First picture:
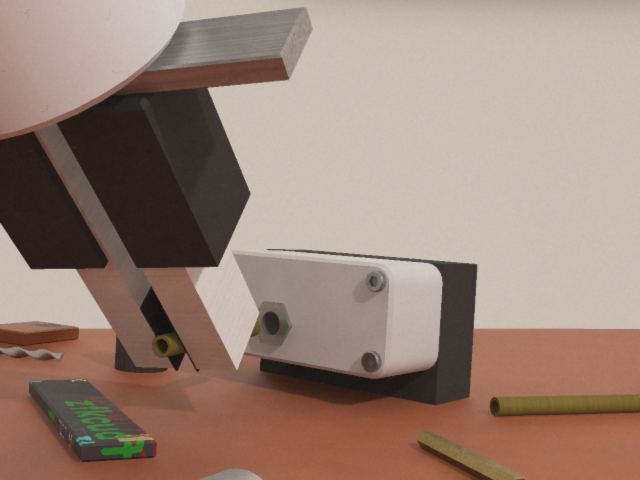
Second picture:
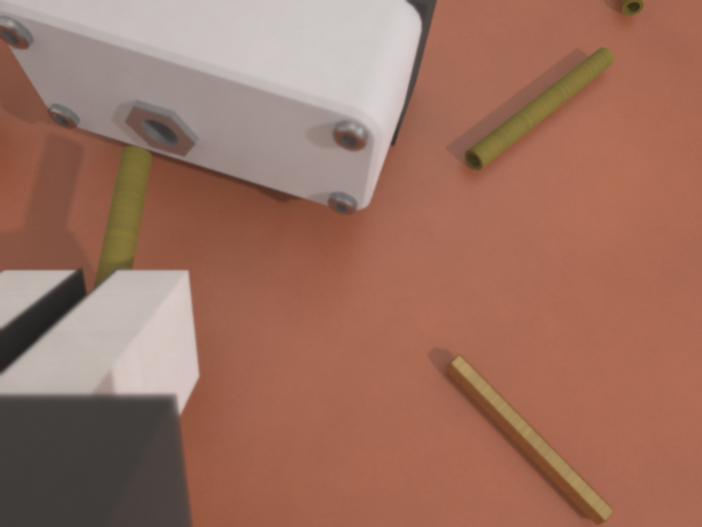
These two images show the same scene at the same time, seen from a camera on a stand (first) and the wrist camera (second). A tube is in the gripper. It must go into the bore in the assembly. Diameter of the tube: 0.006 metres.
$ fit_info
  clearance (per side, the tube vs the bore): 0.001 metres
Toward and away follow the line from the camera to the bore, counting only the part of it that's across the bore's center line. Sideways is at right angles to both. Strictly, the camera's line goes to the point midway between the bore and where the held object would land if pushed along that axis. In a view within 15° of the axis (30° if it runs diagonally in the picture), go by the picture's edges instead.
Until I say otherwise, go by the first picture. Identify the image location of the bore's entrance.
(270,323)
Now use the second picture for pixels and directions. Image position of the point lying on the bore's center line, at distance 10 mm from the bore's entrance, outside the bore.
(138,171)
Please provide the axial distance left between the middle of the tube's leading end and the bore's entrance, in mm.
5.9
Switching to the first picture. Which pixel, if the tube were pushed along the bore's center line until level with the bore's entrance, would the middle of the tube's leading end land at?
(264,326)
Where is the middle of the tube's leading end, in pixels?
(252,327)
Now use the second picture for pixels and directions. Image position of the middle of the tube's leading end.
(136,154)
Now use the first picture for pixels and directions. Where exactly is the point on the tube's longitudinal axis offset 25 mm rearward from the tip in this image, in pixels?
(216,334)
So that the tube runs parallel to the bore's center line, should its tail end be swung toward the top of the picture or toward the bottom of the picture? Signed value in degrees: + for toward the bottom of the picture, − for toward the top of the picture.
-3
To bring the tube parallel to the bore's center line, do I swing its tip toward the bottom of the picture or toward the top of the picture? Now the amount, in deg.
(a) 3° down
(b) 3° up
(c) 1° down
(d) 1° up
a
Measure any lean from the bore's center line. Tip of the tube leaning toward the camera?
No
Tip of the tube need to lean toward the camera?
Yes
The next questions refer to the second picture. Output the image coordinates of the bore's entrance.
(160,132)
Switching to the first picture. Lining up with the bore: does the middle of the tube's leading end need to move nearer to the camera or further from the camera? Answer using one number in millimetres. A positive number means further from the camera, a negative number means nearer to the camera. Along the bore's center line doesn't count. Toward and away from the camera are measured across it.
-2.8
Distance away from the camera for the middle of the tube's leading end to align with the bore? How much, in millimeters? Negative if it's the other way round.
-2.8
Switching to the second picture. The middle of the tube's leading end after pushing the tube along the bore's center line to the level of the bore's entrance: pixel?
(149,132)
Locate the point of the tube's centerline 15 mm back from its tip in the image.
(124,219)
